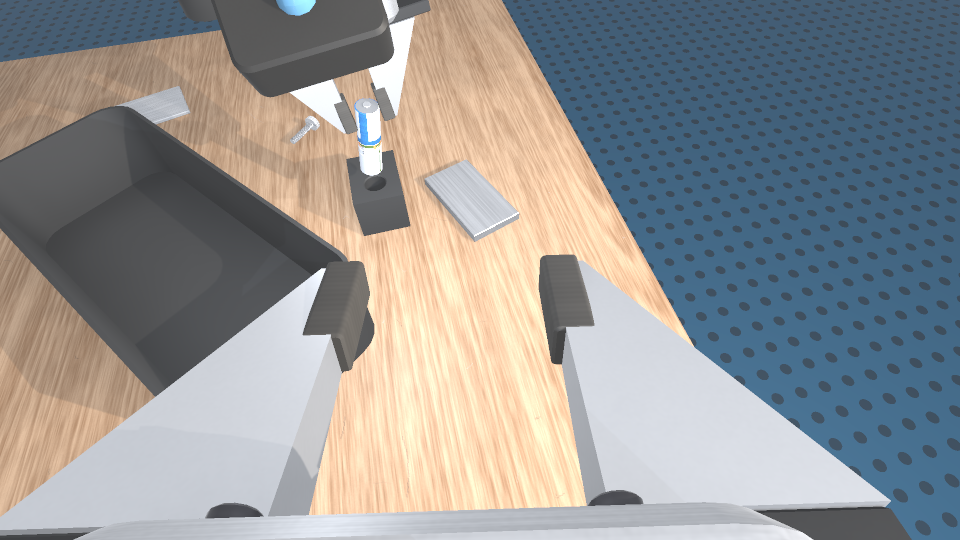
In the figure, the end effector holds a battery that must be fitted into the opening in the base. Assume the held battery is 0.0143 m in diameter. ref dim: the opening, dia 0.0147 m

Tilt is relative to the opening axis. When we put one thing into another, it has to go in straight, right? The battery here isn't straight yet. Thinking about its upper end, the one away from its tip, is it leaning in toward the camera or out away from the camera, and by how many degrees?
In toward the camera, 6 degrees.
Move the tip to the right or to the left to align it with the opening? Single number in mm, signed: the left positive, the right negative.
0
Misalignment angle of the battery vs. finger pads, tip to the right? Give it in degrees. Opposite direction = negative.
-14
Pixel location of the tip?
(371, 167)
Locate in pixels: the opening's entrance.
(375, 182)
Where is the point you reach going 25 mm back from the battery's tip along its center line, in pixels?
(369, 139)
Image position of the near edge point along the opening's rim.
(377, 189)
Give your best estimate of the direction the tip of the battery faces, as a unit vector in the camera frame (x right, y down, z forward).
[-0.14, 0.53, 0.84]
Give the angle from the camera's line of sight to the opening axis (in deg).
48
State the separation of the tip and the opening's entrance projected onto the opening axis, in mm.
14
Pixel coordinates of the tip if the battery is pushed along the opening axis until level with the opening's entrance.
(375, 183)
